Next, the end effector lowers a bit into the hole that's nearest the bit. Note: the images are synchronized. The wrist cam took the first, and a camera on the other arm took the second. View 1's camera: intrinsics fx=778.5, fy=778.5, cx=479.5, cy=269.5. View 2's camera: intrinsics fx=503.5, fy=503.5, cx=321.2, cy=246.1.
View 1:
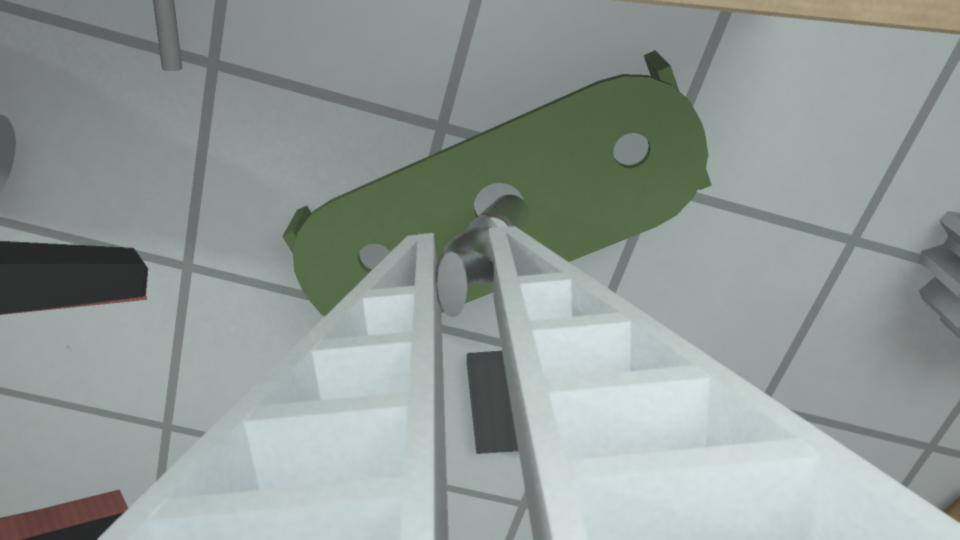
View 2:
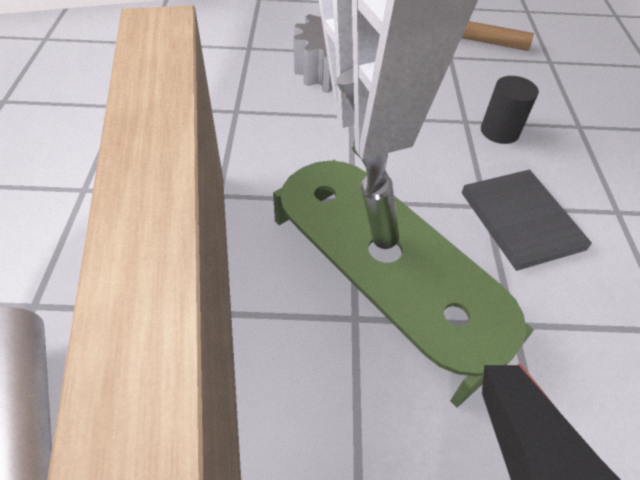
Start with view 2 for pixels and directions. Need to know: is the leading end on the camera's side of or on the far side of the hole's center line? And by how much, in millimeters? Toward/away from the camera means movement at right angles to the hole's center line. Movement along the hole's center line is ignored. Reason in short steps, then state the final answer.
View 2: leading end at (386, 238), hole at (385, 248)
View 1: leading end at (510, 213), hole at (499, 206)
Let g be the gap along the axis, d the offset away from view 2's camera, and s the offset to the right in view 2
s ≈ -0.5 mm
In view 2 it looks 3.5 mm out along the axis: 0.62 g + 0.78 d = 3.5
In view 1 it looks 2.4 mm across the axis (right is positive): 0.85 d - 0.53 s = 2.4
Solving: g = 2.5 mm, d = 2.5 mm
=> Far side, 2.5 mm
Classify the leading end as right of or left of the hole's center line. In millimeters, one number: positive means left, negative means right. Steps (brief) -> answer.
Leading end at (386, 238), hole at (385, 248)
Gap along the axis ≈ 2.4 mm
Pushed straight in, it lands at (385, 242)
Its miss has a component of 1.6 px left
Scale that way ≈ 2.94 px/mm
Offset = 1.6 / 2.94 = 0.5 mm
=> 0.5
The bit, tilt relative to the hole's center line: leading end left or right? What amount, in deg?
Right, 10°
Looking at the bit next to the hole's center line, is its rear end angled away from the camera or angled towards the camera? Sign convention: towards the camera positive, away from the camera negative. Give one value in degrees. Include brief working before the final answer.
Leading end at (386, 238)
30 mm back along its center line: (377, 192)
If it were straight, that would be at (400, 174)
The difference has a component of 18.1 px towards the camera
At about 2.42 px/mm, that's 18.1 / 2.42 = 7.5 mm
Its rear end leans asin(7.5 / 30) = 14° that way, so its leading end points away from the camera
=> 14
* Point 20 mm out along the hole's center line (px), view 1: (501, 243)
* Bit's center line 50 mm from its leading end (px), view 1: (479, 251)
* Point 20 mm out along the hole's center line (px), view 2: (394, 209)
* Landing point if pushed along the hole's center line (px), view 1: (509, 209)
